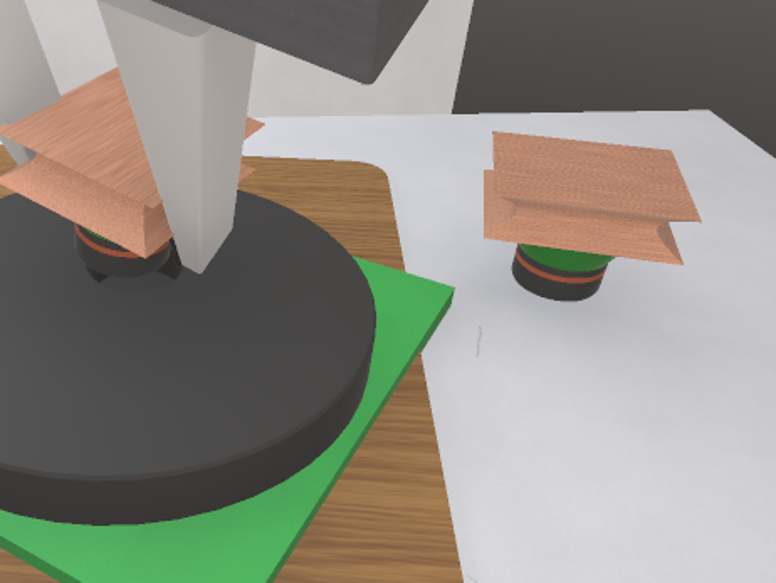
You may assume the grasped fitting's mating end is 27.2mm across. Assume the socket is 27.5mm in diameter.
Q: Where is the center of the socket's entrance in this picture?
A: [136, 262]
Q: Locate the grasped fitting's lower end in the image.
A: [121, 248]
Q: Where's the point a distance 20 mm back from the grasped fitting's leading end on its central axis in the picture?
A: [128, 189]
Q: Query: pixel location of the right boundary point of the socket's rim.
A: [182, 260]
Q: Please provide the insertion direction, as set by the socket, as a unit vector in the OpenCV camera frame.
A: [0.00, 0.81, 0.58]
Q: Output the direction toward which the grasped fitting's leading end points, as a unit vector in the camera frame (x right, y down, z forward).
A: [-0.14, 0.75, 0.65]
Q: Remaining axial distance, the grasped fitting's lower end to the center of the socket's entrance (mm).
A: 9 mm
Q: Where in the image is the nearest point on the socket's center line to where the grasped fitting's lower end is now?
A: [135, 237]
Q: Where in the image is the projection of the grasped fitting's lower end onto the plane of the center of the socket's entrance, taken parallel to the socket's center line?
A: [123, 274]
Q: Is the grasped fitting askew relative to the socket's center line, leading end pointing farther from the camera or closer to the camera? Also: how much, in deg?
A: 5° farther
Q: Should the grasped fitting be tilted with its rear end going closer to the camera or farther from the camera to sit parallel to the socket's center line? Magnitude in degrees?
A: 5° farther
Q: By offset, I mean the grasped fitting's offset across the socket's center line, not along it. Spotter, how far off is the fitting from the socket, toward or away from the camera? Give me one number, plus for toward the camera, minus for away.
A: +6 mm
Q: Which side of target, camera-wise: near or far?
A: Near.
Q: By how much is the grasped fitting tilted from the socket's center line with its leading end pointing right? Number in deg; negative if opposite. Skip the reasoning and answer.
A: -8
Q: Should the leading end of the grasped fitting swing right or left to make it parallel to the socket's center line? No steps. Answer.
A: Right
